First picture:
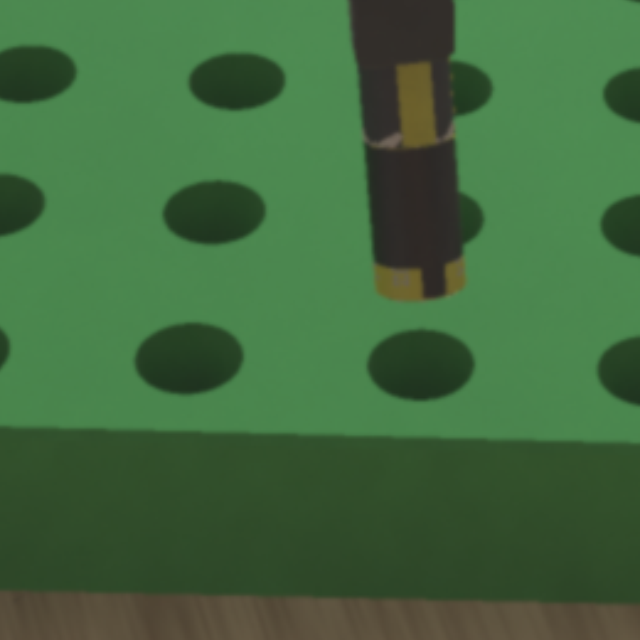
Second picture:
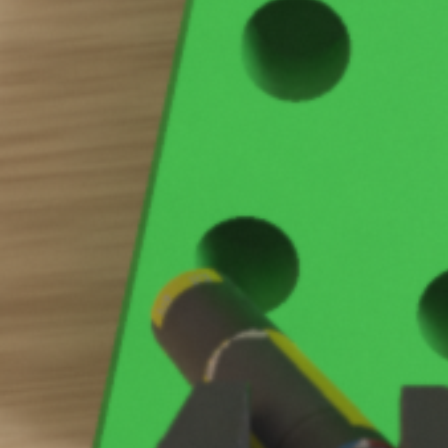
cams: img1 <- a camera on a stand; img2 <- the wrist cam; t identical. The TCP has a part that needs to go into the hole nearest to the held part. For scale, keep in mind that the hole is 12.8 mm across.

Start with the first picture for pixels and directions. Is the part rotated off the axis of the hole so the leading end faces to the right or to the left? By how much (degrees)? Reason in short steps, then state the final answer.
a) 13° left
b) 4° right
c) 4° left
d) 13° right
Leading end at [421, 288]
20 mm back along its center line: [408, 122]
If it were straight, that would be at [420, 153]
The difference has a component of 12.1 px to the left
At about 8.95 px/mm, that's 12.1 / 8.95 = 1.4 mm
Its back end leans asin(1.4 / 20) = 4° that way, so its leading end points to the right
Answer: b

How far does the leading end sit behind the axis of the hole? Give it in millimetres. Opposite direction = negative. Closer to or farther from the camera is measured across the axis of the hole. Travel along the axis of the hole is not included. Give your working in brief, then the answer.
The first picture: leading end at [421, 288], hole at [421, 364]
The second picture: leading end at [196, 313], hole at [246, 266]
Let g be the gap along the axis, d the offset away from the first picture's camera, and s the offset to the right in the first picture
s ≈ 0.1 mm
In the first picture it looks 8.7 mm out along the axis: 0.74 g + 0.67 d = 8.7
In the second picture it looks -4.5 mm across the axis (right is positive): 1.0 d = -4.5
Solving: g = 15.8 mm, d = -4.5 mm
Answer: -4.5

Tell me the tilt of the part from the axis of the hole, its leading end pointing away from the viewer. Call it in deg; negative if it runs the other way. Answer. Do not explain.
-23
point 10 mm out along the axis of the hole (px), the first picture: [420, 301]
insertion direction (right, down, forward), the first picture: [-0.07, 0.78, 0.62]
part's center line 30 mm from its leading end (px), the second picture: [297, 429]
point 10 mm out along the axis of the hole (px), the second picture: [240, 298]
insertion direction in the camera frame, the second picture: [0.01, -0.22, 0.97]
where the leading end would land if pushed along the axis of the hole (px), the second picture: [208, 261]
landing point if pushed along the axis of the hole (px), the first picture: [421, 390]

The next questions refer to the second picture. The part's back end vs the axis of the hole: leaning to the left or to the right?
right

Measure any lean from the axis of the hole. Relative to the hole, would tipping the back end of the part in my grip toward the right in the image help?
No

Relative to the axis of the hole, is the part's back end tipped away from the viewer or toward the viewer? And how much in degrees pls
toward, 5°

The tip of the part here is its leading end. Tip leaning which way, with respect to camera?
Away from the camera.
